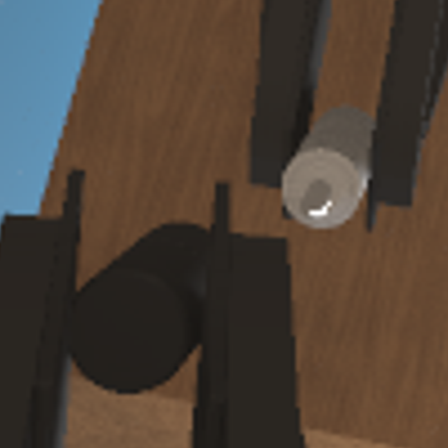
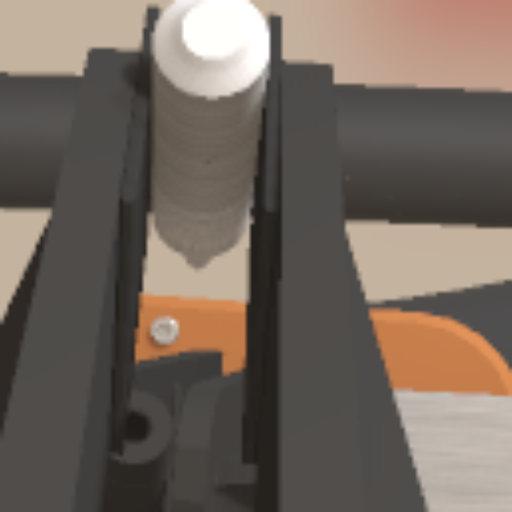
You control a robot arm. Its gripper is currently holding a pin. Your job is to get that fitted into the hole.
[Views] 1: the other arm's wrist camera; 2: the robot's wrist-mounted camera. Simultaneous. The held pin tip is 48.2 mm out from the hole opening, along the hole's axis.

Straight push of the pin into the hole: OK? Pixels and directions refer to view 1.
Not yet. Swing the pin's back end 3 degrees toward the bottom of the picture, pivoting on its leading end. Move the pin 5.0 mm left and 1.3 mm toward the top of the picture. Then push it straight in.
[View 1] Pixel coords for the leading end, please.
(308, 213)
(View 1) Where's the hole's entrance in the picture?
(181, 277)
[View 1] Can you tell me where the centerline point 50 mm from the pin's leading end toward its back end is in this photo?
(346, 138)
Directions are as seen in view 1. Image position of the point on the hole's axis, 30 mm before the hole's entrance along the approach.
(232, 224)
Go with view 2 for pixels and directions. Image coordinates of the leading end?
(197, 268)
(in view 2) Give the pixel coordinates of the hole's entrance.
(133, 426)
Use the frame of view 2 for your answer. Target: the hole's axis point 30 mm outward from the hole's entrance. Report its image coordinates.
(137, 337)
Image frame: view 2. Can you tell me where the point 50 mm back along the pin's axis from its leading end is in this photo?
(212, 32)
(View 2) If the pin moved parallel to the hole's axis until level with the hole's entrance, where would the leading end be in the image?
(179, 424)
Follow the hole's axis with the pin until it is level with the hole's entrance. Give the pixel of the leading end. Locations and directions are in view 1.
(245, 295)
